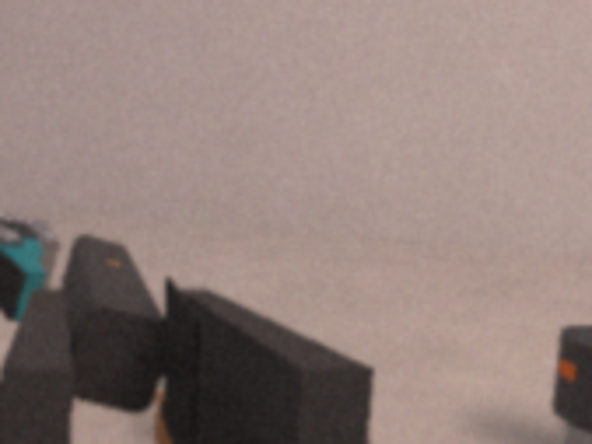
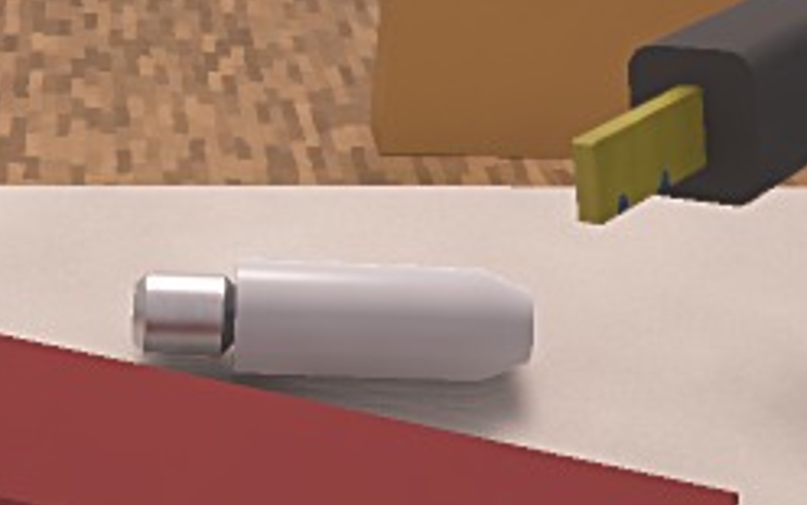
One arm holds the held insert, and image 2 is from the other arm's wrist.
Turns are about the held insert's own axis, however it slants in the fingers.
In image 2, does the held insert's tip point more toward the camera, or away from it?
toward
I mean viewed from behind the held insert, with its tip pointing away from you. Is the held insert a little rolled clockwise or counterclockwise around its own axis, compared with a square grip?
clockwise
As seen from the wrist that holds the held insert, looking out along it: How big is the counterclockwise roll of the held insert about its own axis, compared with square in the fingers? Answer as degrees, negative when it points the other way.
-15.4
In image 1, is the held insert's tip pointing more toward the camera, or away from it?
away
